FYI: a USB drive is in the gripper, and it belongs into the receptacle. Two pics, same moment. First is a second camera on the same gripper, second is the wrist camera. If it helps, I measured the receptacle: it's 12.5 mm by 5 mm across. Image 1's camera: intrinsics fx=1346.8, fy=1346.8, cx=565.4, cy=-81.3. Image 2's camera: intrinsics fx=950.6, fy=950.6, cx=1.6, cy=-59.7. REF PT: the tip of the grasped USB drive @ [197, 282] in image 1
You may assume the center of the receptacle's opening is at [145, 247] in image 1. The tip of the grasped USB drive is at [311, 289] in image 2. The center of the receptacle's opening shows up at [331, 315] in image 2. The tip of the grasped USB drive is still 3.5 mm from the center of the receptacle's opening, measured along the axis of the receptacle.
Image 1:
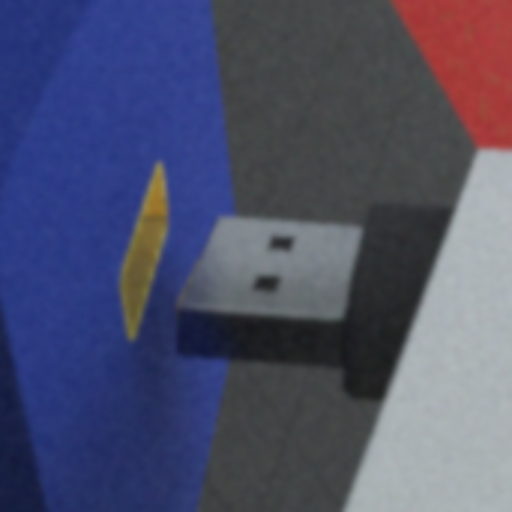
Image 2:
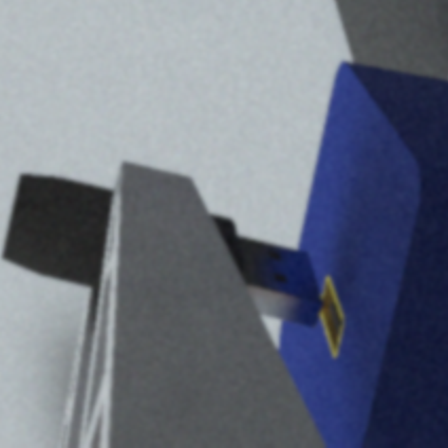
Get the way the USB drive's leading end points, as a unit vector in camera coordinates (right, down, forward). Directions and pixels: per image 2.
[0.97, 0.22, -0.06]
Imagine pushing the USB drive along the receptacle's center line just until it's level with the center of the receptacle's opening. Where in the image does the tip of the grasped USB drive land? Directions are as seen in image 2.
[336, 294]
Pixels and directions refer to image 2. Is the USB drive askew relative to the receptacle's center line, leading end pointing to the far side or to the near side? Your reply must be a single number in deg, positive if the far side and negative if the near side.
6
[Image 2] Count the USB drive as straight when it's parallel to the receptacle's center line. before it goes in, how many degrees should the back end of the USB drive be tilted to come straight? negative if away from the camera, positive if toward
-6°
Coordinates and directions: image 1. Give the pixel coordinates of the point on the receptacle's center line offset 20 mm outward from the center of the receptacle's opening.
[417, 240]
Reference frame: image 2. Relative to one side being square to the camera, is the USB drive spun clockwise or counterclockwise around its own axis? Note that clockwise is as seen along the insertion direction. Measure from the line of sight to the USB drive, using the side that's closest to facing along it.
Clockwise
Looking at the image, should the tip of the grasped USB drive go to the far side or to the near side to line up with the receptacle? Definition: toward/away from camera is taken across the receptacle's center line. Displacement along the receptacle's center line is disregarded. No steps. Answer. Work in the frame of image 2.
Far side
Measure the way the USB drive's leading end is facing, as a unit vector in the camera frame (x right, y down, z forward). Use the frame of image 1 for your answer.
[-1.00, -0.08, -0.03]
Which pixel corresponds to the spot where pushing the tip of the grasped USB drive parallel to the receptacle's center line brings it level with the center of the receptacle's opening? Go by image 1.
[150, 284]
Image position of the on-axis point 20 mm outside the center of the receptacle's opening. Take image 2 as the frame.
[193, 284]
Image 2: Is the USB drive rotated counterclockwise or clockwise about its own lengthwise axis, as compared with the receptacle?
Clockwise
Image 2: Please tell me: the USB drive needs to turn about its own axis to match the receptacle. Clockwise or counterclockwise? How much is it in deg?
8 degrees counterclockwise
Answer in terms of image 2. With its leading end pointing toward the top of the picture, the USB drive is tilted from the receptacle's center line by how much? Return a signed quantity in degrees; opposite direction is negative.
-1
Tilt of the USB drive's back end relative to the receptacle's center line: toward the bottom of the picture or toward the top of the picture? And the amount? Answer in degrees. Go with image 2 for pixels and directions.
1 degree up
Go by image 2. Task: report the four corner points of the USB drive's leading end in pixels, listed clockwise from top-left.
[308, 251], [325, 303], [315, 329], [300, 276]
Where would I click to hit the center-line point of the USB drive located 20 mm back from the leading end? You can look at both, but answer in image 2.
[176, 255]
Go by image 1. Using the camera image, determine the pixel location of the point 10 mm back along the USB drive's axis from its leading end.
[331, 292]
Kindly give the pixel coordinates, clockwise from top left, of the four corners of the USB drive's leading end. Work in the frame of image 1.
[217, 214], [217, 263], [176, 358], [175, 305]
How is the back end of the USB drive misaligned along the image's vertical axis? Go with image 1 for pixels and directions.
Tilted down
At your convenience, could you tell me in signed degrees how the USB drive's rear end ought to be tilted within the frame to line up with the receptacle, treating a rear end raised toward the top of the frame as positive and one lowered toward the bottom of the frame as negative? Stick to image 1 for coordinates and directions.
+6°
